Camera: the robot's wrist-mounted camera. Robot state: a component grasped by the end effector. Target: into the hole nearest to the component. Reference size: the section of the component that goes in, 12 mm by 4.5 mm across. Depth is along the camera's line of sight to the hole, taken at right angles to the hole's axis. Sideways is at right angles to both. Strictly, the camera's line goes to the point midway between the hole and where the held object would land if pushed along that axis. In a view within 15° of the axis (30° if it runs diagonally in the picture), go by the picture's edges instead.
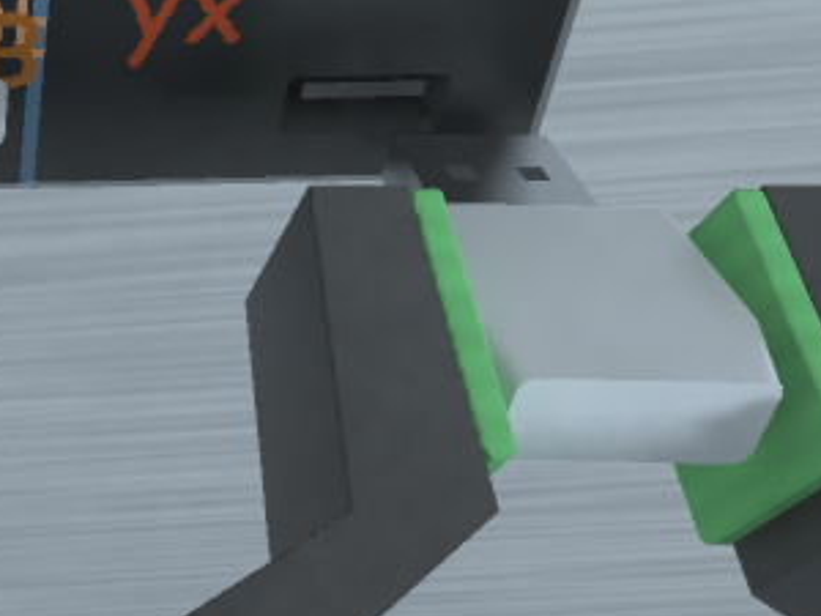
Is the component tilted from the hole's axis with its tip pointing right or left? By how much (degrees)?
right, 1.4 degrees
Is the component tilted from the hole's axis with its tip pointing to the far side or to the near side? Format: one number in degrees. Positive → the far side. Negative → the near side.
1.2
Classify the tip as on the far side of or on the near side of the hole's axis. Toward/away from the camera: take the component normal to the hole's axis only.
far side
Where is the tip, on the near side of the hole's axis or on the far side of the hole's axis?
far side
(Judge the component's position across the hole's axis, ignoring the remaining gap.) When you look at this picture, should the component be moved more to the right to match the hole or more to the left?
left
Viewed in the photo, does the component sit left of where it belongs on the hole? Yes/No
No
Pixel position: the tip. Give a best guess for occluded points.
[462, 157]
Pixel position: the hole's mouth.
[364, 104]
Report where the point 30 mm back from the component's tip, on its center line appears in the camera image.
[634, 420]
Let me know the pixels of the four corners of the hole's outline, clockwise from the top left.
[289, 77], [453, 73], [438, 130], [278, 134]
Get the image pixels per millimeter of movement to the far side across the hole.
10.2
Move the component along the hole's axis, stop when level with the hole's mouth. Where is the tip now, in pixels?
[449, 138]
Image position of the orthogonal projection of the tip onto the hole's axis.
[376, 122]
